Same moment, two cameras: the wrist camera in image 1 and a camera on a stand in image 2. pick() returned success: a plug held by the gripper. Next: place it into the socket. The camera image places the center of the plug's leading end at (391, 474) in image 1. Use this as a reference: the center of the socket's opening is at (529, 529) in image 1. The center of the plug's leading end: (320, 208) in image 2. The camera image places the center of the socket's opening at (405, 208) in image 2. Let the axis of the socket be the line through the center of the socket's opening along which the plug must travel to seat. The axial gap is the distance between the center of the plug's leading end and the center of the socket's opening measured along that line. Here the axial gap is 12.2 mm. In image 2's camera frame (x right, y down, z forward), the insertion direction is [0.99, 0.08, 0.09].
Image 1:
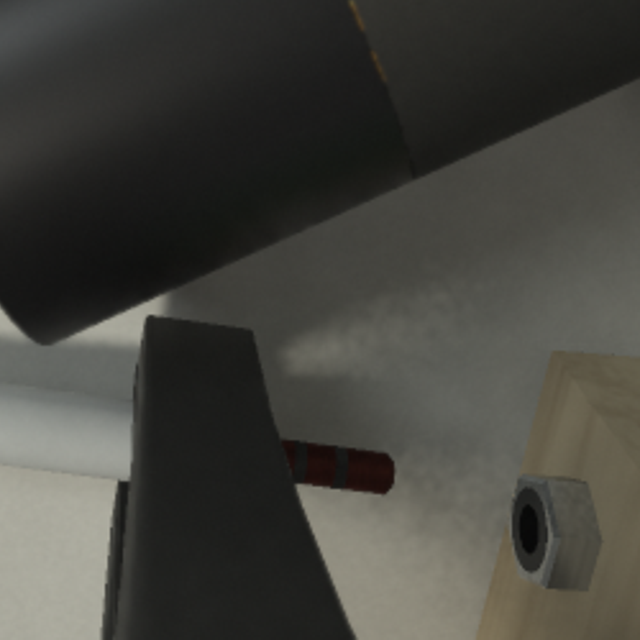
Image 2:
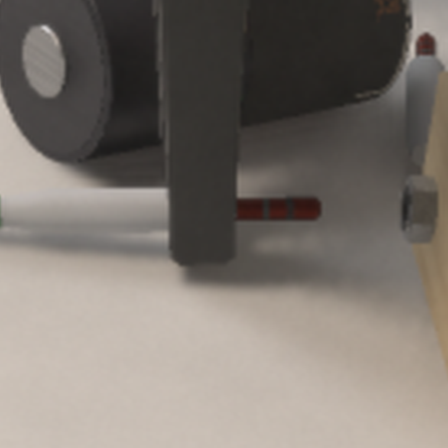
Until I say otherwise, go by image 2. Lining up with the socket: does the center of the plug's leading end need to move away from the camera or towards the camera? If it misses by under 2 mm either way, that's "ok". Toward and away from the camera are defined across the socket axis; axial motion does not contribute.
towards
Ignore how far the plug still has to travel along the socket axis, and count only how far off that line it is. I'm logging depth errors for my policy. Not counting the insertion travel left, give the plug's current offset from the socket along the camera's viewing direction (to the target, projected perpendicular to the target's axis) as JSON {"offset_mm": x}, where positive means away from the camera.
{"offset_mm": 4}
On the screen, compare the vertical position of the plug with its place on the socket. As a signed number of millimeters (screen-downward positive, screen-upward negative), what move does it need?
-1 mm
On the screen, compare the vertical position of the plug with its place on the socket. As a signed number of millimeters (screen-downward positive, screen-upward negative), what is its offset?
+1 mm
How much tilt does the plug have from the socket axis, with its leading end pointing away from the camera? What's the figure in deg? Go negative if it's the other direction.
-2.7
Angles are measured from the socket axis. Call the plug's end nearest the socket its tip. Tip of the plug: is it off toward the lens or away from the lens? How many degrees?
Toward the lens, 2.7°
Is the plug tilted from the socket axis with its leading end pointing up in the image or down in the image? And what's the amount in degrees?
up, 5.0 degrees
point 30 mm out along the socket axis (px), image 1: (186, 507)
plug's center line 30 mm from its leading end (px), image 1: (44, 429)
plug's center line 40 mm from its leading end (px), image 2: (52, 211)
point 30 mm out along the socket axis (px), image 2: (205, 193)
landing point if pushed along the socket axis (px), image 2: (400, 214)
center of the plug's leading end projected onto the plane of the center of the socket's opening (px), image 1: (526, 483)
